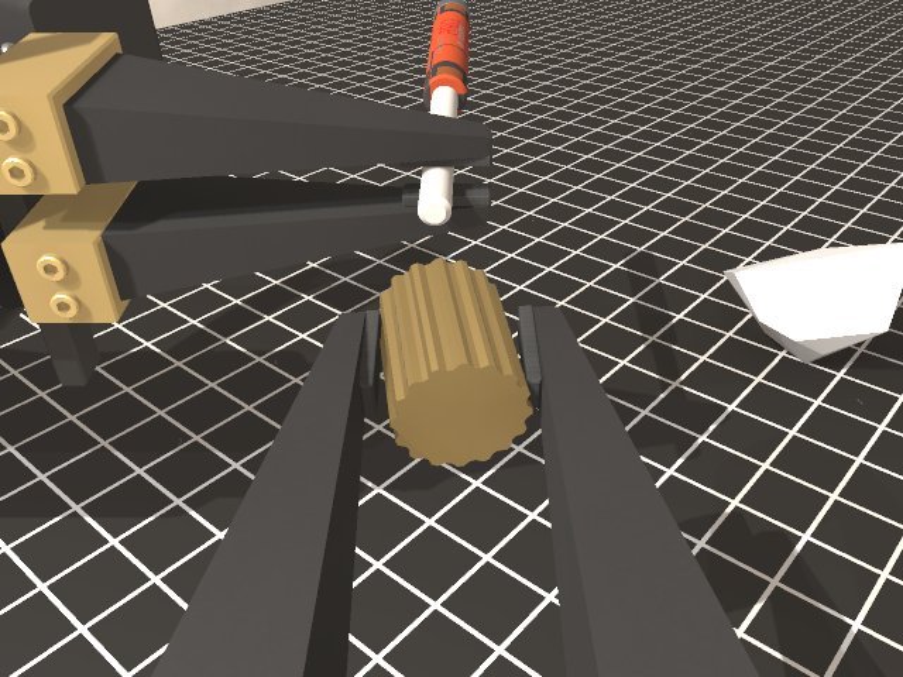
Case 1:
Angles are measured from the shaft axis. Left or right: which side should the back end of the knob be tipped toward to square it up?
Left
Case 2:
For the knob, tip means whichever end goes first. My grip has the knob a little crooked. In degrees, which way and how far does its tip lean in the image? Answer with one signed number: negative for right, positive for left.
10°
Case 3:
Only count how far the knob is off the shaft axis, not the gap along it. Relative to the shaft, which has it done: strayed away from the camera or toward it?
away
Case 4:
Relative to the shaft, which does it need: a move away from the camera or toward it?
toward
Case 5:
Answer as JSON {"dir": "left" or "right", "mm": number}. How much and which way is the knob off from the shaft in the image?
{"dir": "right", "mm": 2}
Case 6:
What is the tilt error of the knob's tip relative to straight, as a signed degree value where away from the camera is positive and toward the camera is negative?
-2°
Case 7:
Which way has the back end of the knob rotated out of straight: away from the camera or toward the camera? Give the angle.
Away from the camera, 2°
